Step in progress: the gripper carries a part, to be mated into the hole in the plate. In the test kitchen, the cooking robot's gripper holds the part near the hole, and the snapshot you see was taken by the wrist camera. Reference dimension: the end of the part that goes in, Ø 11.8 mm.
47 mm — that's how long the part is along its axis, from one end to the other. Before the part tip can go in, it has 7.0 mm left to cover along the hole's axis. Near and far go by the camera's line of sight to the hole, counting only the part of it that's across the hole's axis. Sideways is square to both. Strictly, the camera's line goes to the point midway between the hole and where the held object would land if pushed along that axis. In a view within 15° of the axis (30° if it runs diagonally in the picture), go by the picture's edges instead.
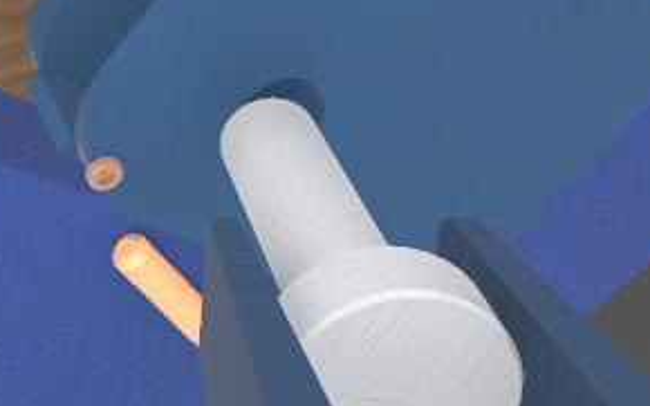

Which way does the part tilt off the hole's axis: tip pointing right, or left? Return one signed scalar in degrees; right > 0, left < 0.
3.9
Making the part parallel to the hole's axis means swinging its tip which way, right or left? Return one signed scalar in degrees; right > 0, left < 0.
-3.9
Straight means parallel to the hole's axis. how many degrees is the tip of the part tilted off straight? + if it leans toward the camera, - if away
-19.3°
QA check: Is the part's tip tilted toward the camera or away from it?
The tip is tilted 19.3° away from the camera.
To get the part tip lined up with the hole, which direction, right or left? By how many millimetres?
3 mm right
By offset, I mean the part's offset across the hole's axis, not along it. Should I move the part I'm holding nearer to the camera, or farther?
I should move it farther.
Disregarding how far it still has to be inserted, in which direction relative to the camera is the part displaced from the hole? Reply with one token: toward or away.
toward
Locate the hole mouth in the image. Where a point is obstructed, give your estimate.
(278, 118)
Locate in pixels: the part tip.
(266, 137)
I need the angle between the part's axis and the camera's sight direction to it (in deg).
31.7
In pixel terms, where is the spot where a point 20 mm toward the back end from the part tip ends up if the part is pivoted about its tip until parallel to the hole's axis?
(350, 258)
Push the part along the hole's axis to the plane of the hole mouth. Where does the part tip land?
(240, 100)
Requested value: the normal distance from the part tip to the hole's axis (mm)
7
